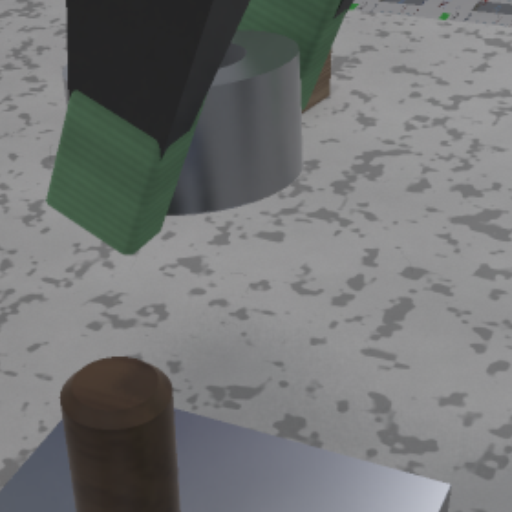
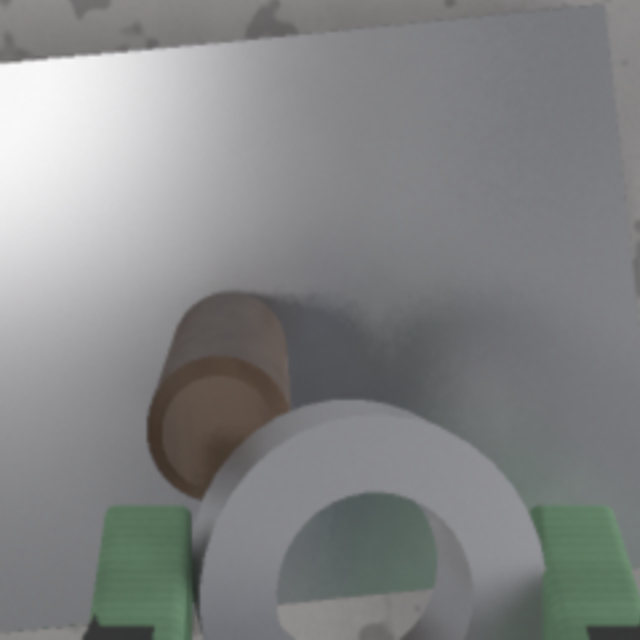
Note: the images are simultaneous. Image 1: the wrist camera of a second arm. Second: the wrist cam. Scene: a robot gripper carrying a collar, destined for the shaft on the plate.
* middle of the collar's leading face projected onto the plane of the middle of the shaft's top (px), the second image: (336, 486)
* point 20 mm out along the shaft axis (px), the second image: (213, 475)
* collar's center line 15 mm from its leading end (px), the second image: (373, 592)

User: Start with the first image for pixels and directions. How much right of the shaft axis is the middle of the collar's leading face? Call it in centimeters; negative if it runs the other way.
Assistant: +1.29

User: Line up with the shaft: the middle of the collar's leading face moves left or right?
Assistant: left
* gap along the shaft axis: 2.97 cm
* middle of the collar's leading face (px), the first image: (189, 174)
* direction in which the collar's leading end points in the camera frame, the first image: [0.11, 0.86, 0.49]
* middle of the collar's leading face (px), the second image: (348, 562)

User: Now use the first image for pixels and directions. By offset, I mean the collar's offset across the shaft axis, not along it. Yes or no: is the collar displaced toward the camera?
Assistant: No

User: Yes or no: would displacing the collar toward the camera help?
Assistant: Yes
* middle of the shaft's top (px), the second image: (218, 433)

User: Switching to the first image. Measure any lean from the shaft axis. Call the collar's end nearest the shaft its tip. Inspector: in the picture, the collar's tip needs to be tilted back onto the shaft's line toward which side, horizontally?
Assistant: Left
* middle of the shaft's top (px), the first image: (115, 382)

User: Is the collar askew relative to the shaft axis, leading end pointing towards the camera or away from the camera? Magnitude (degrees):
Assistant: towards, 8°

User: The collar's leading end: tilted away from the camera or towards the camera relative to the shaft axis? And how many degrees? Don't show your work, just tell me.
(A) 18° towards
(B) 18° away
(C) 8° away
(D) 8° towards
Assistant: D
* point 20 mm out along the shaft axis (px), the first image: (103, 269)
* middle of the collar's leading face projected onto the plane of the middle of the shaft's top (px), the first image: (197, 346)
